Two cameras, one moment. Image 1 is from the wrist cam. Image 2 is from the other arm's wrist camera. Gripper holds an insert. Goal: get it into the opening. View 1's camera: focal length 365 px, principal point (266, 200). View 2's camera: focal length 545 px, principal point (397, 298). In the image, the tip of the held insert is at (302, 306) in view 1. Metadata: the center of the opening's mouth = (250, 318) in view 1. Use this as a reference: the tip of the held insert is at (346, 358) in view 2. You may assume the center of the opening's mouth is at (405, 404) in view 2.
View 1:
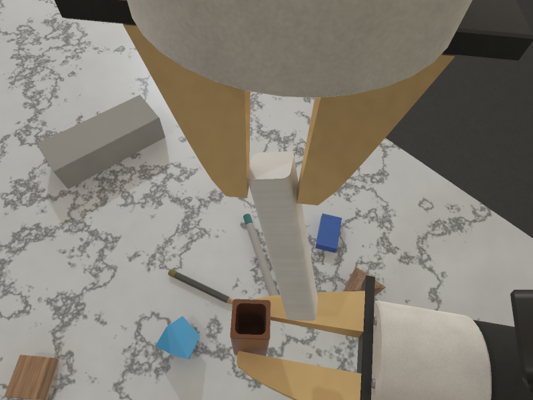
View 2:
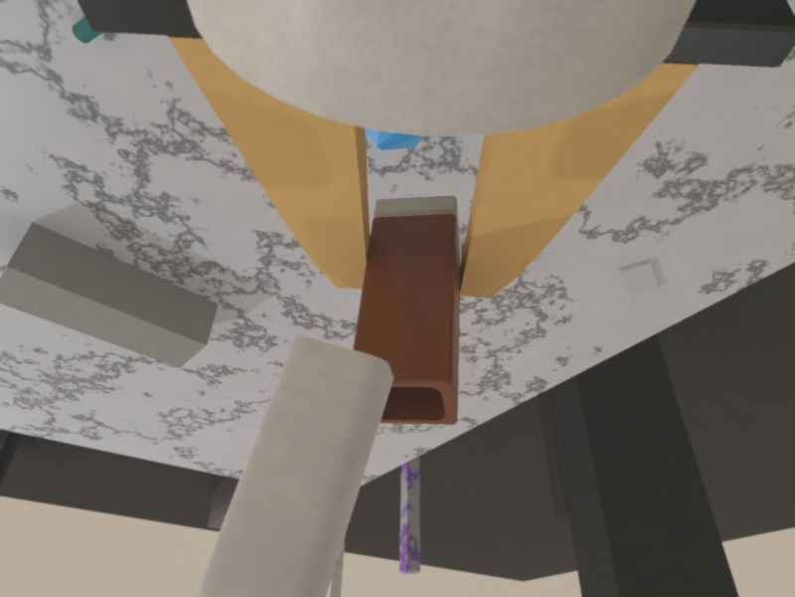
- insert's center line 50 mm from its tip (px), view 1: (289, 248)
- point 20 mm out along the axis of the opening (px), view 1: (250, 307)
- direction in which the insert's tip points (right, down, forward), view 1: [0.18, 0.73, 0.66]
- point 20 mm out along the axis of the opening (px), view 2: (397, 498)
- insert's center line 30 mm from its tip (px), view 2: (284, 539)
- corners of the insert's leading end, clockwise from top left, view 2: (290, 332), (387, 359), (394, 382), (312, 358)
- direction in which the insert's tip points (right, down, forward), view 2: [0.29, -0.90, 0.32]
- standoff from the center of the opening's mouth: 4.5 mm
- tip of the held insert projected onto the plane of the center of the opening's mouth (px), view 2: (349, 336)
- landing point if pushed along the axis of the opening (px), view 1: (301, 309)
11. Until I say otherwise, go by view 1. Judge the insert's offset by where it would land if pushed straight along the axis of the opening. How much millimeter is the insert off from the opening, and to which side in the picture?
26.2 mm to the right
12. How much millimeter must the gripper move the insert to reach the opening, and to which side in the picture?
26.2 mm to the left
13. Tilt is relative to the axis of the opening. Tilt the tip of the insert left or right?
Left
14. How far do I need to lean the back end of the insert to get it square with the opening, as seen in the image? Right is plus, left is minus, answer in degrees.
16°
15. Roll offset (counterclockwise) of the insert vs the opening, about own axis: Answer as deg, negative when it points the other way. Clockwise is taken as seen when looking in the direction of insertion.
-7
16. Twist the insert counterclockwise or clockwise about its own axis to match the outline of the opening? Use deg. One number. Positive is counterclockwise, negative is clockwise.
+7
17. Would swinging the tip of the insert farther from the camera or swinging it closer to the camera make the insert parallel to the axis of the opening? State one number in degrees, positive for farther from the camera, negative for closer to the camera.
+12
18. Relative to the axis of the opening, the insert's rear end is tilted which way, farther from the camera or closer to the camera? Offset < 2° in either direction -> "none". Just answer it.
farther
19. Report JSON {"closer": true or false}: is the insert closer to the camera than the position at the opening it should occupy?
{"closer": false}
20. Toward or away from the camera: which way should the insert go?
Toward the camera
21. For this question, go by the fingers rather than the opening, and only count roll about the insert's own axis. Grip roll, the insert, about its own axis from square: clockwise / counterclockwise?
clockwise
